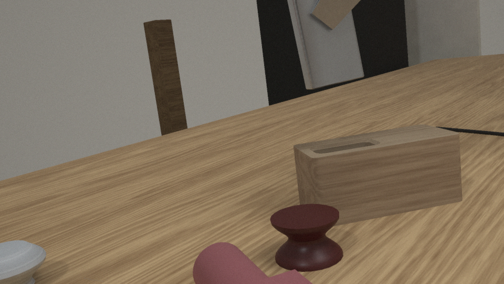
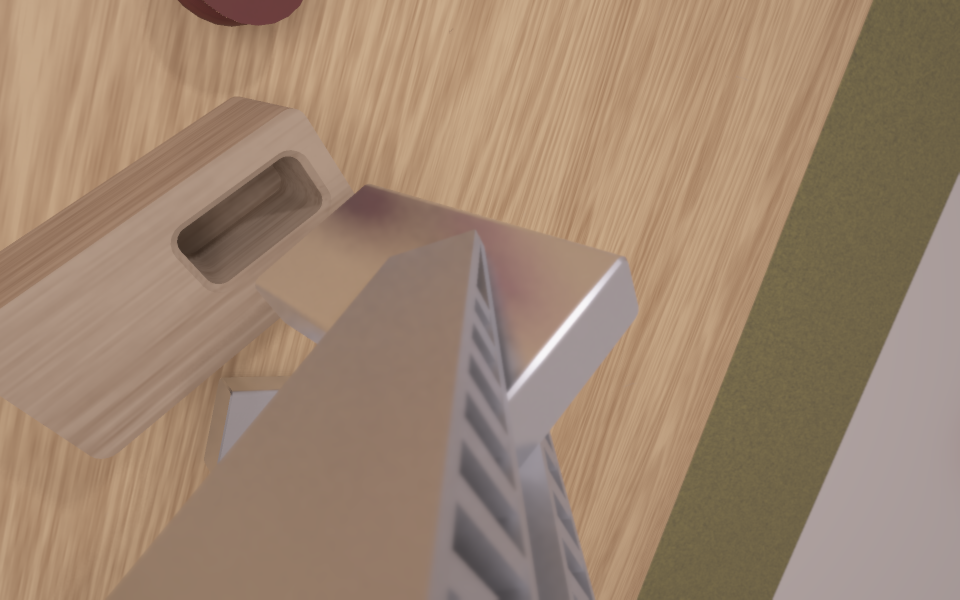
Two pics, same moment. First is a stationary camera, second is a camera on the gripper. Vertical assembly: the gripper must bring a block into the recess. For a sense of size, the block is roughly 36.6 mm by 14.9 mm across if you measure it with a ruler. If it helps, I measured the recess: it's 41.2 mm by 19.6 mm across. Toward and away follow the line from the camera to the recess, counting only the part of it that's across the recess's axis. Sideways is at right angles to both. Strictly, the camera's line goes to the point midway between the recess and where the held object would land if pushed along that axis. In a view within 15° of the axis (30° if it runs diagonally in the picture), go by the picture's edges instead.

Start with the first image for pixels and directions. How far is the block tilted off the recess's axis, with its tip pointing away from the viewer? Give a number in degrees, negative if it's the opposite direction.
-1
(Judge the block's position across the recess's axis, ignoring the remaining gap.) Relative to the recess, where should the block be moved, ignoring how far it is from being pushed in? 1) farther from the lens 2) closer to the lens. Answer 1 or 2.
1
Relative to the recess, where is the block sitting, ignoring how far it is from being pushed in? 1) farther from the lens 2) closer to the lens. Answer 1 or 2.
2
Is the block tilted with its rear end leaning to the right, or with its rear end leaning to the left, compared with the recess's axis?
Left
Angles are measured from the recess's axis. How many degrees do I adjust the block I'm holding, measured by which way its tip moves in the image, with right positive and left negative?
-6°
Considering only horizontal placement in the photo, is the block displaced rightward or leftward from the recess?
It's displaced leftward.
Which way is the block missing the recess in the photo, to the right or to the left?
It's missing it to the left.
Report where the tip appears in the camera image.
(335, 83)
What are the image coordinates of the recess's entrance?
(344, 145)
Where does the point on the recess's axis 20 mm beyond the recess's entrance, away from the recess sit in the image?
(341, 116)
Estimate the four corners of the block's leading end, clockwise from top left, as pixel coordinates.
(306, 89), (355, 77), (364, 76), (312, 89)
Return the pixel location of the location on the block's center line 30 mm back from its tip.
(325, 37)
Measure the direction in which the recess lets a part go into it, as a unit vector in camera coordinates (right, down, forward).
[0.12, 0.98, 0.18]
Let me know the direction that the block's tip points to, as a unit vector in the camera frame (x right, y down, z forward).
[0.22, 0.96, 0.14]
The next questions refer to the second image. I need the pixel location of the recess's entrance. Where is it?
(256, 221)
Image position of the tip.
(329, 252)
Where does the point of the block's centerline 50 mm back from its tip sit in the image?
(478, 319)
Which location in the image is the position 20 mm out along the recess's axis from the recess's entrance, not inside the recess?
(283, 238)
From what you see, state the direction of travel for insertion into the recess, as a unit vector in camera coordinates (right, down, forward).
[-0.62, -0.32, 0.71]
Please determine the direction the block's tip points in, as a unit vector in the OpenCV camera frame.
[-0.70, -0.29, 0.65]
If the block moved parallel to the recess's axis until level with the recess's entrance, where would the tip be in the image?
(263, 213)
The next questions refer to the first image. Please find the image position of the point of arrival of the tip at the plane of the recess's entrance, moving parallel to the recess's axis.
(340, 146)
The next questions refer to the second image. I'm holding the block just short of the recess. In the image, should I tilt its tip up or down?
Up
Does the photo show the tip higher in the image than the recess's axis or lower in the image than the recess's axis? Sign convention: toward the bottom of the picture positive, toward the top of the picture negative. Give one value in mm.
-3.0
